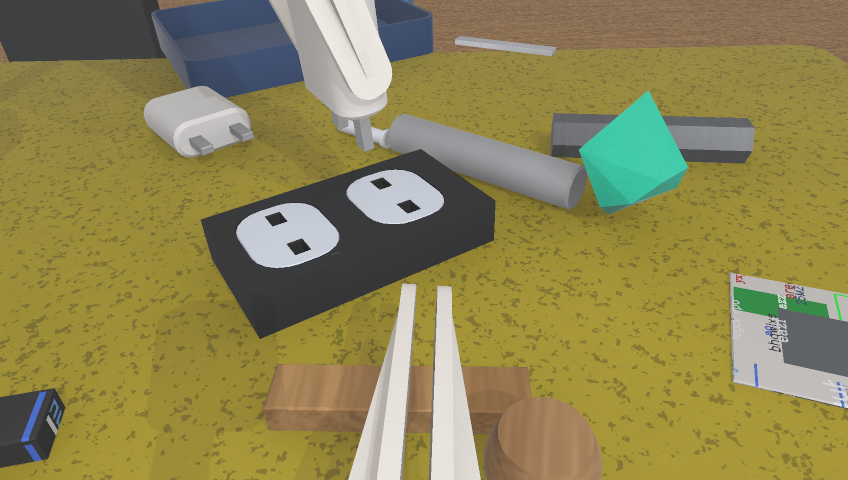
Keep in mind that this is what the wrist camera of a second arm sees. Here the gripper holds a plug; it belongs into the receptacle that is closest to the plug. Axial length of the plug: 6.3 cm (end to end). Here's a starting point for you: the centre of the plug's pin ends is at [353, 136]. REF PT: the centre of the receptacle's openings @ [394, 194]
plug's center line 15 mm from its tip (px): [346, 100]
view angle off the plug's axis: 61 deg
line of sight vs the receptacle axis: 59 deg
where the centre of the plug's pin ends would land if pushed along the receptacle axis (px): [359, 190]
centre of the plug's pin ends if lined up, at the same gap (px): [390, 139]
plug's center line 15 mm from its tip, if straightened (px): [349, 99]
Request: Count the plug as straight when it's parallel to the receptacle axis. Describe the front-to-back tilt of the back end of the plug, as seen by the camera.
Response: Leaning toward the camera
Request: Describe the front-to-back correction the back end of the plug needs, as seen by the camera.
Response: Leaning away from the camera
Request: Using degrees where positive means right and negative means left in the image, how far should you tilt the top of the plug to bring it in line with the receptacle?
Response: 3°
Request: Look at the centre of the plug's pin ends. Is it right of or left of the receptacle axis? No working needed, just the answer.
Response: left
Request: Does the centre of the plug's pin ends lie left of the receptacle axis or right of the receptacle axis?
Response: left
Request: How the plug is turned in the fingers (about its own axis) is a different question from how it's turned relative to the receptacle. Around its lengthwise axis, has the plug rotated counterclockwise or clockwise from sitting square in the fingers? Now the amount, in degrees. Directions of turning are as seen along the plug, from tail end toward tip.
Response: 1 deg counterclockwise
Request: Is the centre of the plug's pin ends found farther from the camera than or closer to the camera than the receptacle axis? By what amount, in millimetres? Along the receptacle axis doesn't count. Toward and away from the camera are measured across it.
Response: 5 mm farther
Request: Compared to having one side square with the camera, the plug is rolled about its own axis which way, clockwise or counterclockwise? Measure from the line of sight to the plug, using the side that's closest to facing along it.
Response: counterclockwise
